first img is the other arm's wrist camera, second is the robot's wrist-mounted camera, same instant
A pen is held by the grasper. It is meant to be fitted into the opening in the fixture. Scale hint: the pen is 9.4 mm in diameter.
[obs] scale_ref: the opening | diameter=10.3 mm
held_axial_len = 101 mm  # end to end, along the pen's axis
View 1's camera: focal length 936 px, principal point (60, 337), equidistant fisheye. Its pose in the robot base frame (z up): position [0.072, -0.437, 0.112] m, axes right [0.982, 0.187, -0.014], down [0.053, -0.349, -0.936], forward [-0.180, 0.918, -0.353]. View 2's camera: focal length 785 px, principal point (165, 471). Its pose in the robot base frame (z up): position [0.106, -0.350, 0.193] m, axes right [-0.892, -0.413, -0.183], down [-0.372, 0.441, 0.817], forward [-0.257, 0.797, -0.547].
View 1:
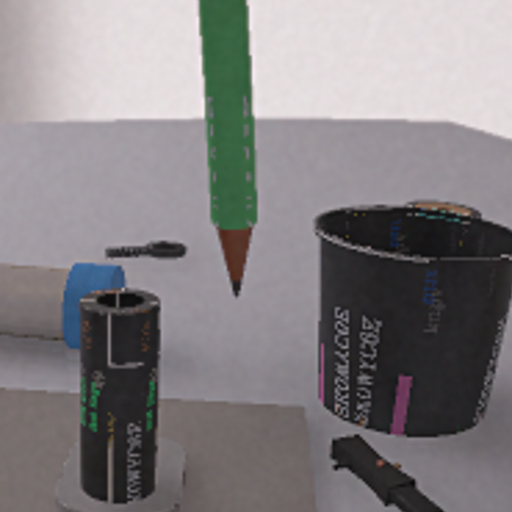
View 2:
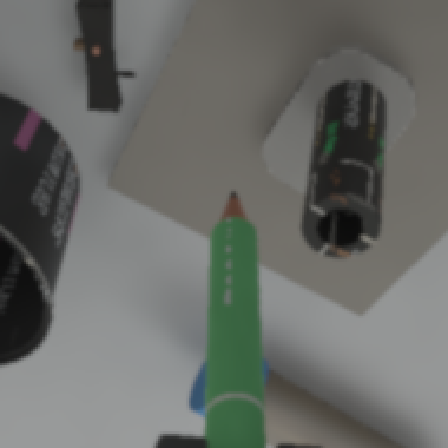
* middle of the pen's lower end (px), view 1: (236, 296)
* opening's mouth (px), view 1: (120, 300)
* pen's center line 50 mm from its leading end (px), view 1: (226, 60)
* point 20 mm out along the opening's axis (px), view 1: (120, 206)
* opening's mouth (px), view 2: (340, 228)
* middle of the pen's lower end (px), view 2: (233, 192)
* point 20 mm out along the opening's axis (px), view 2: (334, 292)
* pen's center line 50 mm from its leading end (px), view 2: (234, 348)
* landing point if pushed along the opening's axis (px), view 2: (234, 190)
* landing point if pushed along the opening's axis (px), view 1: (236, 299)
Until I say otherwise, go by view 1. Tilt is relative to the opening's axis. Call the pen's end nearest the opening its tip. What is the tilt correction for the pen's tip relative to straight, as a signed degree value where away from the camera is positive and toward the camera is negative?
-9°
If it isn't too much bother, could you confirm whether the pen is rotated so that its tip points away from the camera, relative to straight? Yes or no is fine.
Yes
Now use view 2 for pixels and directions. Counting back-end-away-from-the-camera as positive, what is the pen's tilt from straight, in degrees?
-7 degrees
